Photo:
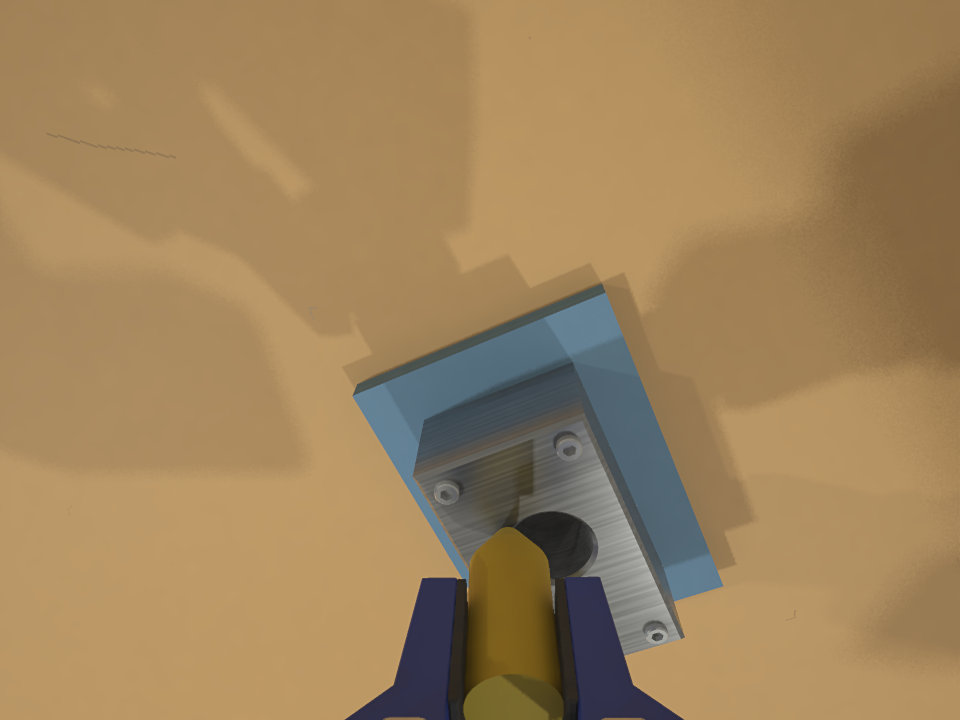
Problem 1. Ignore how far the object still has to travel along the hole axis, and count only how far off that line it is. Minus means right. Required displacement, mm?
-9 mm
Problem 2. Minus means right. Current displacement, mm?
9 mm
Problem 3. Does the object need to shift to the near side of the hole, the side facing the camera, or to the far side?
far
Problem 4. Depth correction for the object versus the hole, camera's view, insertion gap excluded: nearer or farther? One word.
farther
